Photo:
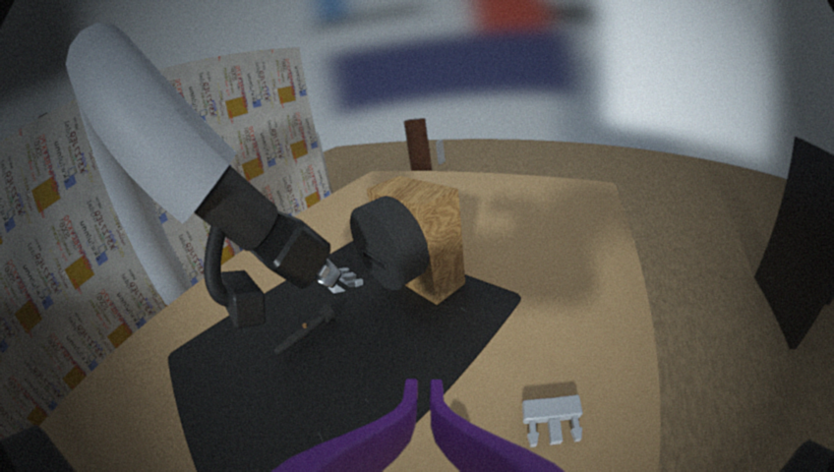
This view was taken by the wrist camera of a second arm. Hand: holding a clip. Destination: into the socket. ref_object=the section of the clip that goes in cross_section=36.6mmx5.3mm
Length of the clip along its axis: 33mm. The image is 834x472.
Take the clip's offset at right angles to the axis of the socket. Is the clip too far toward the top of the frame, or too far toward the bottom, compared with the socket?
Too far toward the bottom

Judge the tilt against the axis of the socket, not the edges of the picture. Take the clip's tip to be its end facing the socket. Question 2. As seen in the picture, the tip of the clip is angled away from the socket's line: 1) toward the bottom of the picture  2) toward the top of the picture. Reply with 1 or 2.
1

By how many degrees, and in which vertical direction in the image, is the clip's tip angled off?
17.3° down

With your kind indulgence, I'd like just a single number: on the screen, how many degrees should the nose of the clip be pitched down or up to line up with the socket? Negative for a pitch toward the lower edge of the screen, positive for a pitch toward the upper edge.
+17.3°

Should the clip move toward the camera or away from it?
toward

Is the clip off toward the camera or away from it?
away

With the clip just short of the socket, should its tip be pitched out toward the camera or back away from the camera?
Out toward the camera

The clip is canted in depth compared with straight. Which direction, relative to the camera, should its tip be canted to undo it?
Toward the camera
